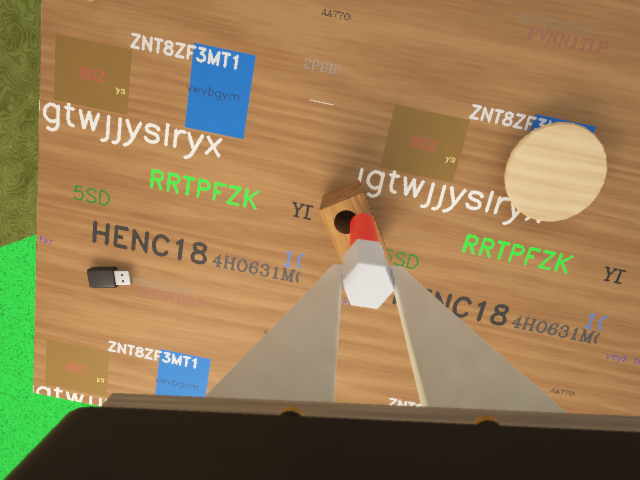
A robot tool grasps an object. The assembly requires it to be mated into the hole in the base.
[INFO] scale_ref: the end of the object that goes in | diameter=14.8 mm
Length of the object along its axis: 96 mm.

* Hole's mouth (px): (346, 222)
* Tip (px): (362, 225)
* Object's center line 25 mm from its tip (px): (363, 236)
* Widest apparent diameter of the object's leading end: 25 px
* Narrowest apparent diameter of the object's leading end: 24 px
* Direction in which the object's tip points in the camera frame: [0.07, -0.27, 0.96]
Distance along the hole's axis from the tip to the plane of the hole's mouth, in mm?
Can't tell exactly when looking along the axis: probably 0 to 17 mm. A side view would settle it.
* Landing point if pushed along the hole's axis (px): (361, 222)
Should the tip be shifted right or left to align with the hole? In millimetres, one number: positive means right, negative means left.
-9.6
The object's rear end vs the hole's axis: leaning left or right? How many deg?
1 degree left
